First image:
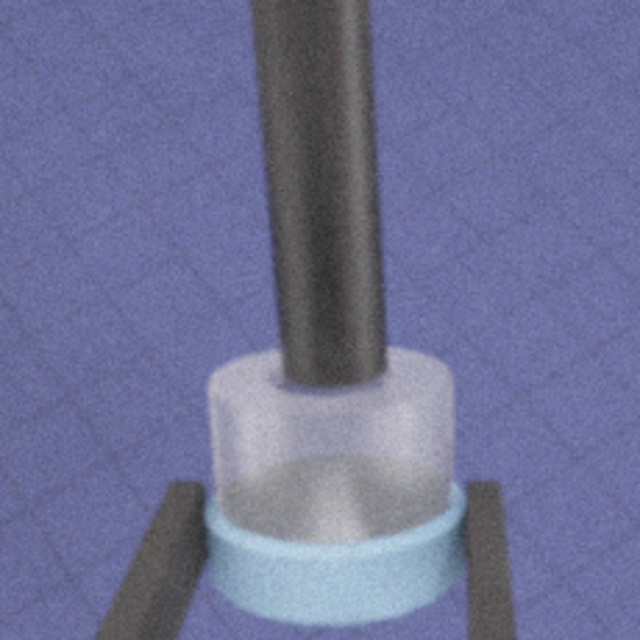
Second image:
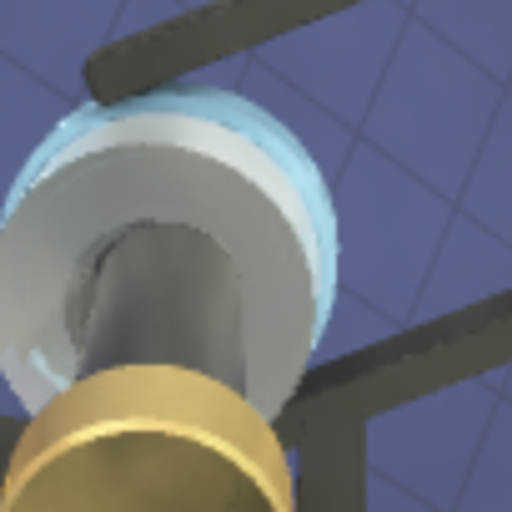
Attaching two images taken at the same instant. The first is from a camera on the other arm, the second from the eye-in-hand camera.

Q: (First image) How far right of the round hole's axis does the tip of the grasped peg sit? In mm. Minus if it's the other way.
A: +0.5

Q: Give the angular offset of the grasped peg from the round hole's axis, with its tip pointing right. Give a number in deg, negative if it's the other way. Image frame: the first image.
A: +2

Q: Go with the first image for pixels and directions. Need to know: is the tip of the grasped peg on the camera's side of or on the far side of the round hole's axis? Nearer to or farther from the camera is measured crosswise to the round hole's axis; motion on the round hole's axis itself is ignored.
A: camera's side

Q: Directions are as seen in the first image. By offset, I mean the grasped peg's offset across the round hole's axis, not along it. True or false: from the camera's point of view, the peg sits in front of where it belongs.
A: True

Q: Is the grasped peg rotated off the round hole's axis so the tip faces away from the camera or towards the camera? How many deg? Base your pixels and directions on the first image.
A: 3° away

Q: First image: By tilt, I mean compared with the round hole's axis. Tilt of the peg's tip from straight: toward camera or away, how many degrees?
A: Away, 3°
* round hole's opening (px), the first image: (331, 376)
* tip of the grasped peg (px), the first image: (335, 368)
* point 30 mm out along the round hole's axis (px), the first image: (320, 101)
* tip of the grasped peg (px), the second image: (169, 295)
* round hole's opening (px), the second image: (150, 308)
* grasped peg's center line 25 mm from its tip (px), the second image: (161, 380)
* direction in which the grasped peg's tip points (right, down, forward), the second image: [-0.08, -0.29, 0.95]
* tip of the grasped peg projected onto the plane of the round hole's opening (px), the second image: (171, 290)
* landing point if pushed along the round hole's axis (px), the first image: (336, 382)
